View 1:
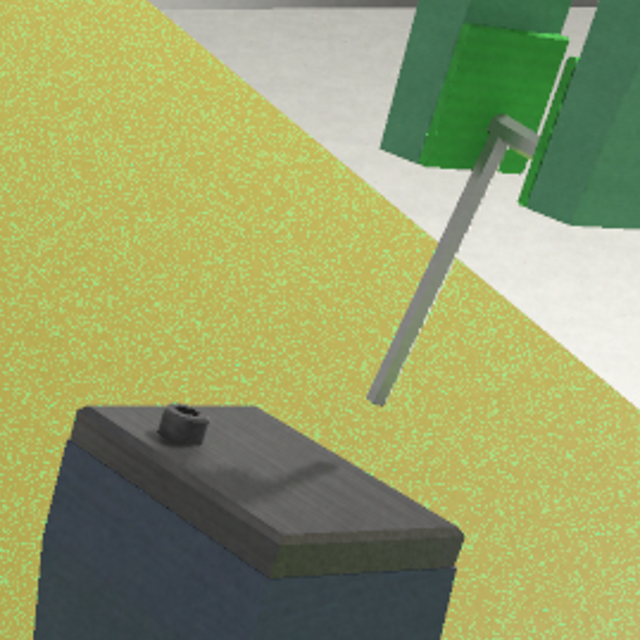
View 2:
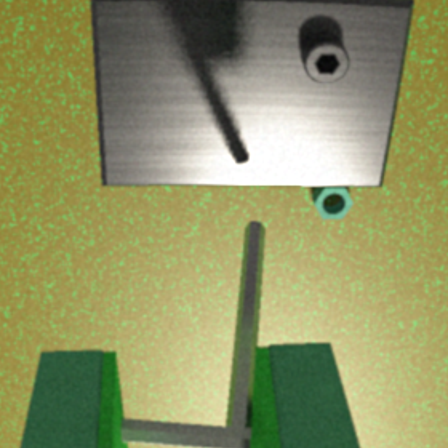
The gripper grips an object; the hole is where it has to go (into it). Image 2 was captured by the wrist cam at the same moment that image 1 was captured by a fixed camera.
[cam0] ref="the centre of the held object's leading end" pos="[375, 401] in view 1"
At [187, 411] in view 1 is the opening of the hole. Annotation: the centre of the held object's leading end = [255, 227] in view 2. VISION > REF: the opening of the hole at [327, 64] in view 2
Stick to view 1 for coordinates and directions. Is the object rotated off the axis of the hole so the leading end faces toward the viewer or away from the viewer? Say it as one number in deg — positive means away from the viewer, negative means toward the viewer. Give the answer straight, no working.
4
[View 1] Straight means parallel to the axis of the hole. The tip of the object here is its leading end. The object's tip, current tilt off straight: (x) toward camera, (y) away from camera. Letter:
y
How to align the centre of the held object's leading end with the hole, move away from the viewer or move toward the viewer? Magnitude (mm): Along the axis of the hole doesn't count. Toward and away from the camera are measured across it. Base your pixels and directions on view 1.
toward, 13.3 mm
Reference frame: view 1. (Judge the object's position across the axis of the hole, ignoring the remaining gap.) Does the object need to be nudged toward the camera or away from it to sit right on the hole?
Toward it
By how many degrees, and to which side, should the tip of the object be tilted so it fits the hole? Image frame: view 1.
7° to the right
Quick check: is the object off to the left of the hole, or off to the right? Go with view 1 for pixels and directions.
It's off to the right.
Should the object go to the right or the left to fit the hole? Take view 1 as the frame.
It should go to the left.
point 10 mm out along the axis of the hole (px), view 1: [204, 351]
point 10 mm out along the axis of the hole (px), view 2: [338, 92]
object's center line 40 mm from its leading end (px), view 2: [240, 405]
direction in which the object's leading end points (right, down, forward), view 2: [0.12, -0.71, 0.69]
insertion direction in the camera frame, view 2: [-0.01, -0.70, 0.72]
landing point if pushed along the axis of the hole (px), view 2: [252, 208]
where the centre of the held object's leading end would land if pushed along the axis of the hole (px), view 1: [364, 434]
